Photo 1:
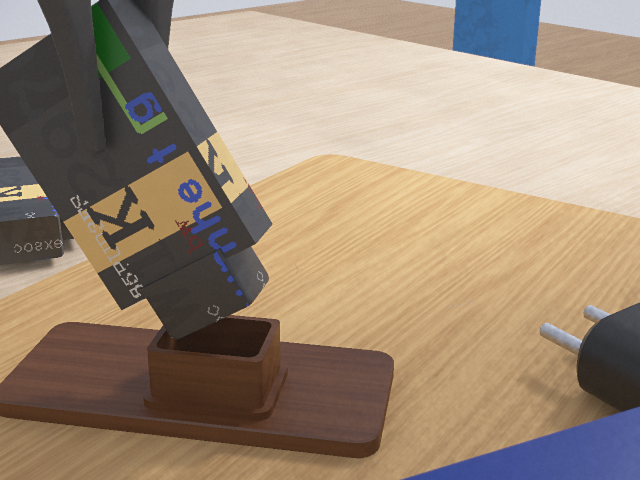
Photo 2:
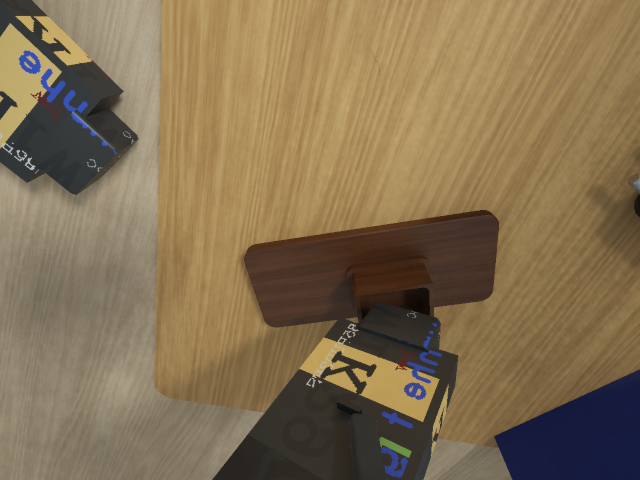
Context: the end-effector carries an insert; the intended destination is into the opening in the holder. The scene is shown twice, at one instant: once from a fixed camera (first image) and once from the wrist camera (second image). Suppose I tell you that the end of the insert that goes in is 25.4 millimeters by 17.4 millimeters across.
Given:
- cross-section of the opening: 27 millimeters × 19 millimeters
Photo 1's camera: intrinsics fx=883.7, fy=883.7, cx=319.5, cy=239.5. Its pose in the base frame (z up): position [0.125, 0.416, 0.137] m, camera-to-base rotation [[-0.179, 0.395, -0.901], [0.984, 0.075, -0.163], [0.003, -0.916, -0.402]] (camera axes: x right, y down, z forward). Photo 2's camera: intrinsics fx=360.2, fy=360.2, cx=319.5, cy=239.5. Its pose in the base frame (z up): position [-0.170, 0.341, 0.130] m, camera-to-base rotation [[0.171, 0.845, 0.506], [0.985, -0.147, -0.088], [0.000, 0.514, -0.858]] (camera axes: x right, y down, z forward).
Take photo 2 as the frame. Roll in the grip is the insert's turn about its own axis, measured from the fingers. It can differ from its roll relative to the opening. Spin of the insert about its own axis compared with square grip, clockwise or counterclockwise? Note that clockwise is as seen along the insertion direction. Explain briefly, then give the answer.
Across its tip, its midline runs from (377, 317) to (439, 336)
Square in the fingers, that would run from (378, 310) to (436, 343)
So it's rolled about 19° counterclockwise
Answer: counterclockwise
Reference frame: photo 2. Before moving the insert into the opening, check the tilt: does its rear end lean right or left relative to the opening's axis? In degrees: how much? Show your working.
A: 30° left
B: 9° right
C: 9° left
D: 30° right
Tip at (406, 326)
50 mm back along its center line: (343, 440)
If it were straight, that would be at (446, 465)
The difference has a component of 94.0 px left
At about 3.72 px/mm, that's 94.0 / 3.72 = 25.3 mm
Its rear end leans asin(25.3 / 50) = 30° that way, so its tip points right
Answer: A
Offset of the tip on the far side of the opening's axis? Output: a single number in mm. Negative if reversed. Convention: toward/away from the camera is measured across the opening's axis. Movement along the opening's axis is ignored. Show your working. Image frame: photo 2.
Photo 2: tip at (406, 326), opening at (395, 310)
Photo 1: tip at (222, 309), opening at (215, 334)
Let g be the gap along the axis, d the offset away from photo 2's camera, and s the offset to the right in photo 2
s ≈ 2.6 mm
In photo 2 it looks 6.8 mm out along the axis: 0.68 g + 0.73 d - 0.01 s = 6.8
In photo 1 it looks 6.3 mm out along the axis: 0.87 g - 0.49 d - 0.09 s = 6.3
Solving: g = 8.4 mm, d = 1.5 mm
Answer: 1.5
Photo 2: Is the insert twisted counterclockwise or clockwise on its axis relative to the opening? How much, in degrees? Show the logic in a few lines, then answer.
Across its tip, its midline runs from (377, 317) to (439, 336)
Matched to the opening, that would run from (377, 318) to (439, 334)
So it's rolled about 3° clockwise
Answer: clockwise, 3°
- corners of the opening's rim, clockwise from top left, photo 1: (177, 313), (273, 321), (256, 358), (153, 348)
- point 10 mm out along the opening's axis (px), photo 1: (213, 300)
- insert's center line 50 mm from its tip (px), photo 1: (116, 140)
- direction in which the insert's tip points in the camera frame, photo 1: [0.50, 0.84, 0.20]
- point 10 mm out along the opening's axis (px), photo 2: (400, 328)
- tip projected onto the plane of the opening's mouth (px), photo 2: (402, 311)
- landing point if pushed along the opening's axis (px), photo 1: (224, 337)
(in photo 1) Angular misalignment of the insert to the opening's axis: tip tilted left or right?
right
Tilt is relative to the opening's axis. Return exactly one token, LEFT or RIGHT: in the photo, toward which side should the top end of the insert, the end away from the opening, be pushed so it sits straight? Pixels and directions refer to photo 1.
RIGHT
